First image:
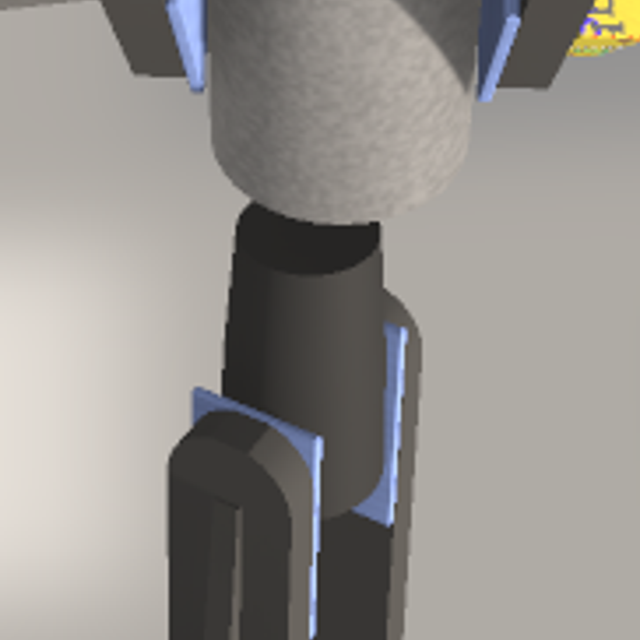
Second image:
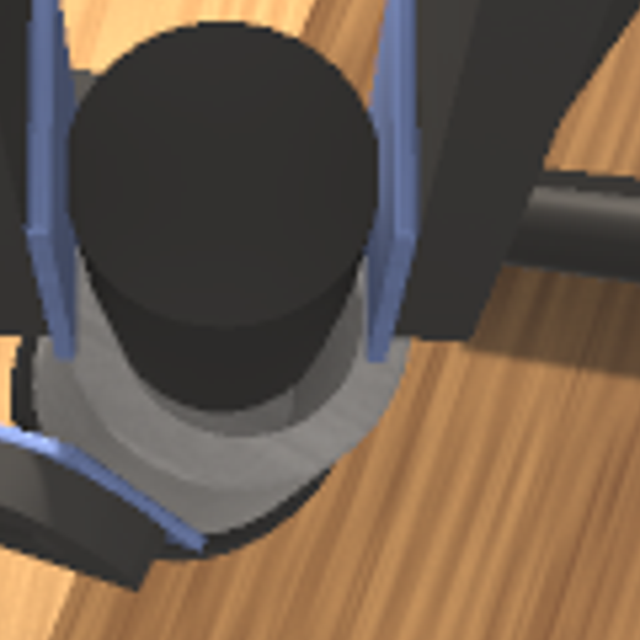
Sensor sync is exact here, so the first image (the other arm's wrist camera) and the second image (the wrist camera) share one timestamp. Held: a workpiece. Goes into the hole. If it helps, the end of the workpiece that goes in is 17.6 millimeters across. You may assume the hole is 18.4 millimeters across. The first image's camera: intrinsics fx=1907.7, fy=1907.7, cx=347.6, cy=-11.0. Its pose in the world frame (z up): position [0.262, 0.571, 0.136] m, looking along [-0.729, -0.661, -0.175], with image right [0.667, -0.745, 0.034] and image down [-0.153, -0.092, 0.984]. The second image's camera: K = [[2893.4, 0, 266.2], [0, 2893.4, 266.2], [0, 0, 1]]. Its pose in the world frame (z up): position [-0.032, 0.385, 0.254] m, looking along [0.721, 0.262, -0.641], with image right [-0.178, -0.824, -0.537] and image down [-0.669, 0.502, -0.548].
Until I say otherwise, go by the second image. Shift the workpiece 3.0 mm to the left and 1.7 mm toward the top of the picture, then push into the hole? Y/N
No. That move goes the wrong way. Swing the workpiece's back end 7.4 deg to the right and 3.5 deg toward the bottom of the picture, pivoting on its tip. Move the workpiece 3.0 mm to the right and 1.7 mm toward the top of the picture. Then slide it straight in.
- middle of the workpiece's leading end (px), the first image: [308, 228]
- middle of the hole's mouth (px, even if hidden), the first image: [339, 133]
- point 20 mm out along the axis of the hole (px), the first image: [335, 268]
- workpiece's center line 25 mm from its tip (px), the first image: [303, 408]
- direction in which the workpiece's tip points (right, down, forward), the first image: [0.03, -0.86, -0.52]
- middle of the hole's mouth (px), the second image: [240, 313]
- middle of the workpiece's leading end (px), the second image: [221, 306]
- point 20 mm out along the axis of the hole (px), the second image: [281, 260]
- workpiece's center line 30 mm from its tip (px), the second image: [222, 184]
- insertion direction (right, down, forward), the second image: [-0.15, 0.19, 0.97]
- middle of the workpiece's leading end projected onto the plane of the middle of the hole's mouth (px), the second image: [200, 335]
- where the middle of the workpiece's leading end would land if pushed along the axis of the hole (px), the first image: [310, 144]
